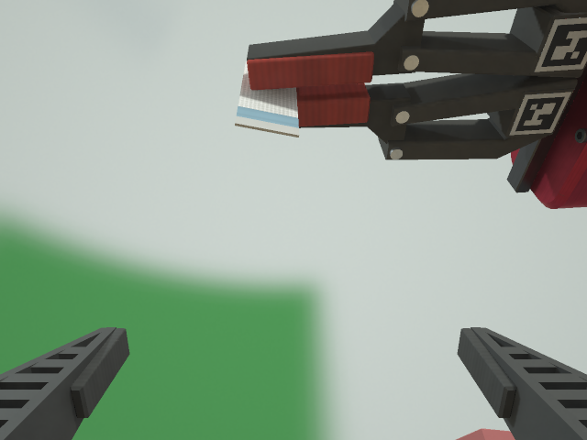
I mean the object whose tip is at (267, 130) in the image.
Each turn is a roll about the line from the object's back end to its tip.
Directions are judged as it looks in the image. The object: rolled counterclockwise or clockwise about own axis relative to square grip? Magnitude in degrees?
16° clockwise
